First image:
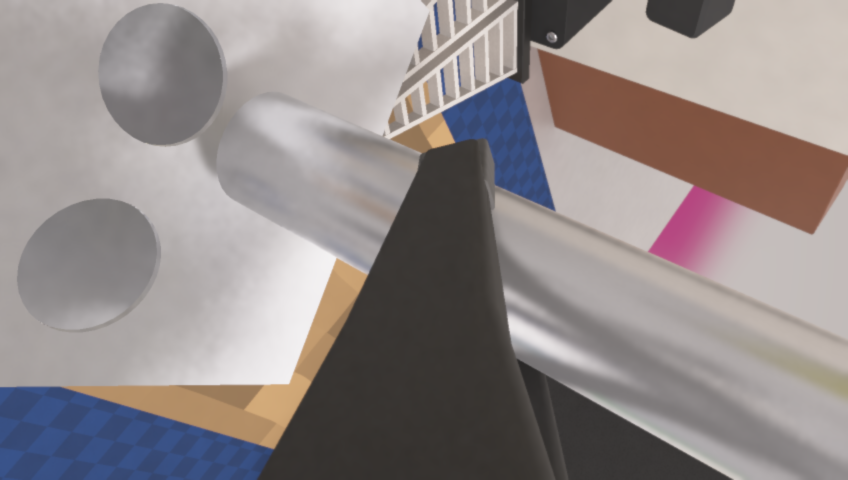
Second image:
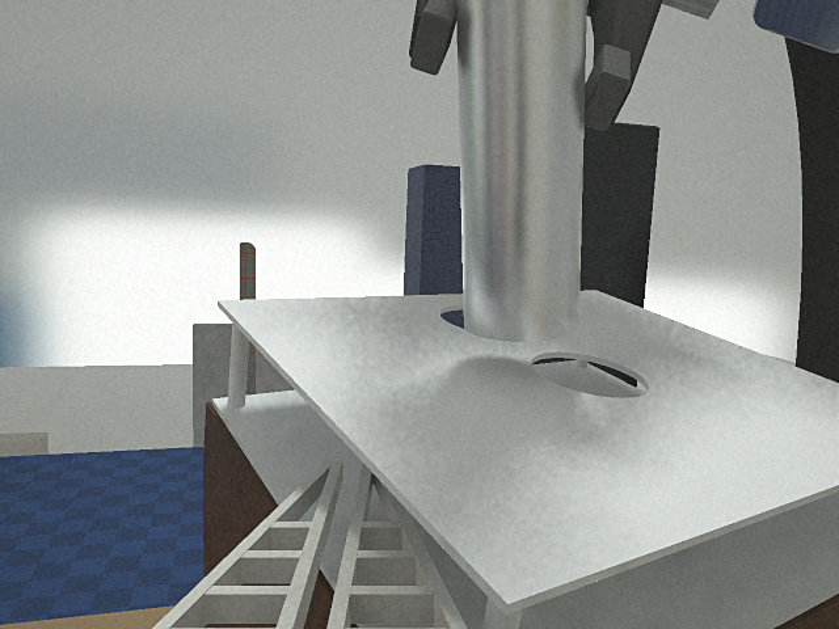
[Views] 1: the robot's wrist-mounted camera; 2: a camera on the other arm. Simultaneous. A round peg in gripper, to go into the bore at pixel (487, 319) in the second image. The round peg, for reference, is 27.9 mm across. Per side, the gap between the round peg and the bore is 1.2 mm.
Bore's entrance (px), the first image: (95, 266)
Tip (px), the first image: (264, 149)
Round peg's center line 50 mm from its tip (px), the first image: (439, 236)
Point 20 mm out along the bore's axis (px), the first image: (148, 297)
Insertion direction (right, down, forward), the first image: [-0.80, -0.29, 0.52]
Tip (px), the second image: (520, 324)
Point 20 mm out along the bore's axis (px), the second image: (498, 257)
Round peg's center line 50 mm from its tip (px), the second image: (520, 111)
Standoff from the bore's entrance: 12.3 mm
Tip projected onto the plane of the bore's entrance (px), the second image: (511, 370)
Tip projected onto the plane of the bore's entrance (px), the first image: (231, 138)
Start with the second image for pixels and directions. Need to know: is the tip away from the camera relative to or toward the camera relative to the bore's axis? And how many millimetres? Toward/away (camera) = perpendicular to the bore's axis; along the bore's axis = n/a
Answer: Toward, 41.8 mm
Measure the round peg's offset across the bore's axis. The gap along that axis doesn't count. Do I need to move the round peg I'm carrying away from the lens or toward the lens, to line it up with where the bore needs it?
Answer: I need to move it away from the lens.
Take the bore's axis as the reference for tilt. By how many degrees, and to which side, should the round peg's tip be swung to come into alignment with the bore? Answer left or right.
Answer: 10 degrees, left
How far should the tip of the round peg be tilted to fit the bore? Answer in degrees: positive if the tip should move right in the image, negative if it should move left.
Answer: -10°
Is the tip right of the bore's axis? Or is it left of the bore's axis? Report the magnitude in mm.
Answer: Right, 9.2 mm
